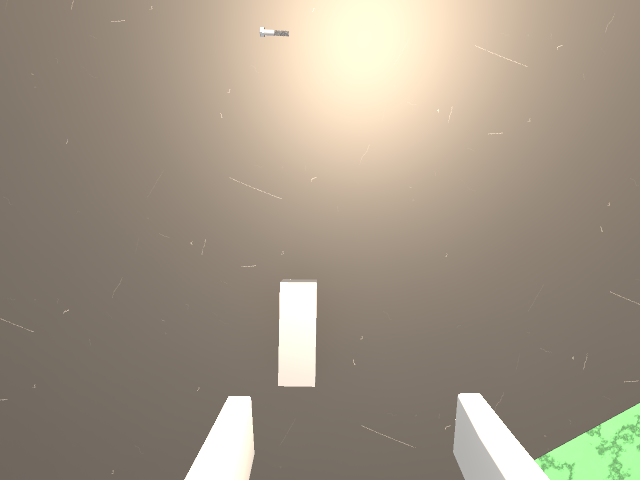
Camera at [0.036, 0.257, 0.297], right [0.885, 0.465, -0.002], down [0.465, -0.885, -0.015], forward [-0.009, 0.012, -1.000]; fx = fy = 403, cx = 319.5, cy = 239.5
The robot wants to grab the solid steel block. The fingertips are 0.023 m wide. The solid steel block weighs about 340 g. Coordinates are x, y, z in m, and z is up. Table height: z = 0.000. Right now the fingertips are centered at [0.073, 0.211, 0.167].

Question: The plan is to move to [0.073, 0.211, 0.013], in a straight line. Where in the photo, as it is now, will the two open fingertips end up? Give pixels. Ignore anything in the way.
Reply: [289, 328] and [382, 327]

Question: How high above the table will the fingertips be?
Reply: 0.013 m

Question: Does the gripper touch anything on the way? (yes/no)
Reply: yes
